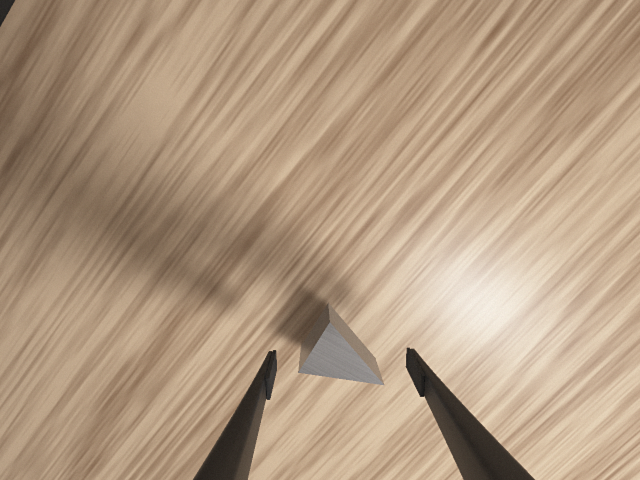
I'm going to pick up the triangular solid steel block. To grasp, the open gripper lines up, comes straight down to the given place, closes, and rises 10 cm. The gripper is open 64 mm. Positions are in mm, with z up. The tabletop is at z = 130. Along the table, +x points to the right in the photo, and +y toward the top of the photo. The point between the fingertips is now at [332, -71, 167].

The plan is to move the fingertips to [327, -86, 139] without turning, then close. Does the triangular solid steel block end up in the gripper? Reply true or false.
true

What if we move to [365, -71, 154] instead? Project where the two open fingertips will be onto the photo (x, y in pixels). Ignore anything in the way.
[341, 345] and [459, 343]

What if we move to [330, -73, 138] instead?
[280, 334] and [388, 332]

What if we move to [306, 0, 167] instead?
[215, 216] and [356, 214]

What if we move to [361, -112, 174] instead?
[334, 444] and [463, 442]

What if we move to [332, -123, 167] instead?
[279, 449] and [401, 447]

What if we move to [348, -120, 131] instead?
[311, 397] and [411, 395]

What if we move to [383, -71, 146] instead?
[372, 337] and [484, 335]

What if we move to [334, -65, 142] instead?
[286, 326] and [397, 324]
